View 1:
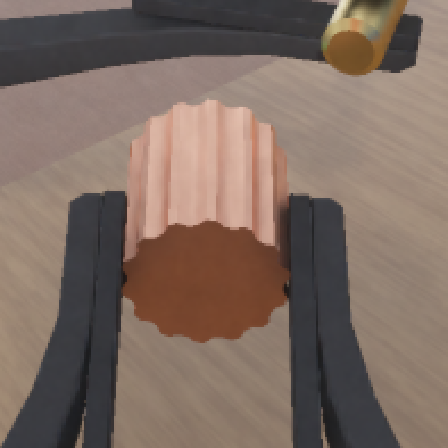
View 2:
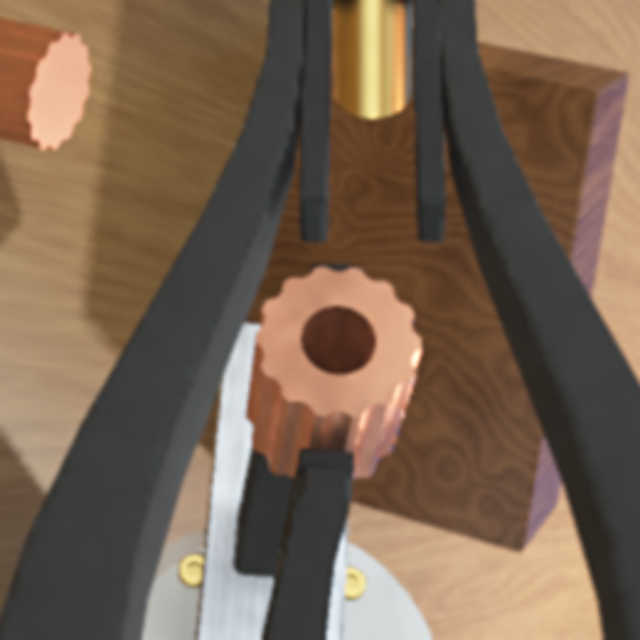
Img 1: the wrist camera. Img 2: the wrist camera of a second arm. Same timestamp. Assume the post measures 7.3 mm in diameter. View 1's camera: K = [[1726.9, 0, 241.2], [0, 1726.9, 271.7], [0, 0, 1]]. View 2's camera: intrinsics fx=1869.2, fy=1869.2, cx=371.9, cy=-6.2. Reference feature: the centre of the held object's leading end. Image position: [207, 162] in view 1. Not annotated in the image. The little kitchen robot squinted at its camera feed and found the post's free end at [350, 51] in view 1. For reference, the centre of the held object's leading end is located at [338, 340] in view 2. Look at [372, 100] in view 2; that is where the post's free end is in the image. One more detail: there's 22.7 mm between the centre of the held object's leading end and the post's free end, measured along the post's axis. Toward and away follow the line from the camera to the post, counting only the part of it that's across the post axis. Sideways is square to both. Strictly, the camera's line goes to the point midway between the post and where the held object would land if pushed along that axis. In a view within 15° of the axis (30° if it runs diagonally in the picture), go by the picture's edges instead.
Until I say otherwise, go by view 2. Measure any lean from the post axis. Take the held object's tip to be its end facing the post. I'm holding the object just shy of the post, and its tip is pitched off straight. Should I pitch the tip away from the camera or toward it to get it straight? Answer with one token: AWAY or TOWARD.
AWAY
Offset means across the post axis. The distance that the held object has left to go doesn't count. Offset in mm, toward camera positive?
9.9 mm
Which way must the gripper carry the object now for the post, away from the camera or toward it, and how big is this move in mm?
Away from the camera, 9.9 mm.
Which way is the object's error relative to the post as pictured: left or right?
Left
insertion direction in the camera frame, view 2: [0.00, -0.80, -0.60]
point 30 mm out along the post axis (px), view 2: [372, 316]
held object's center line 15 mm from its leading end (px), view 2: [325, 403]
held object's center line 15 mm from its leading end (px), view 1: [205, 259]
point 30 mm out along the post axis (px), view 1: [284, 192]
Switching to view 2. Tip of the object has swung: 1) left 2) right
2
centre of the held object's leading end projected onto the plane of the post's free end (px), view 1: [263, 60]
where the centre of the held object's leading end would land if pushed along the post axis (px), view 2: [335, 170]
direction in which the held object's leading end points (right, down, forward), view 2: [0.11, -0.59, -0.80]
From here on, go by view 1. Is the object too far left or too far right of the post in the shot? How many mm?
Left, 8.4 mm
